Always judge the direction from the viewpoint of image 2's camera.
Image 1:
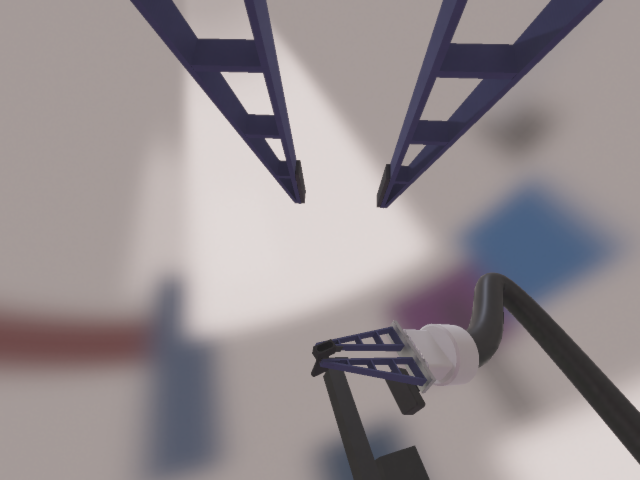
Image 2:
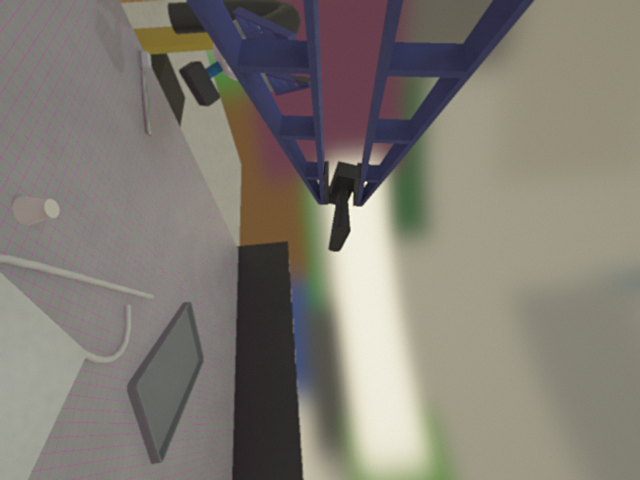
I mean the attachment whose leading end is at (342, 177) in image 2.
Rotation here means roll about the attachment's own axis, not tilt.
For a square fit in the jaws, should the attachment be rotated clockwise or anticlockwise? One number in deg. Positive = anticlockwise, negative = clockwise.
13

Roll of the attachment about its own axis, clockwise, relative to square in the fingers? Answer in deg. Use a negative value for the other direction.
13

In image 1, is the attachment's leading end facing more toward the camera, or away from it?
toward
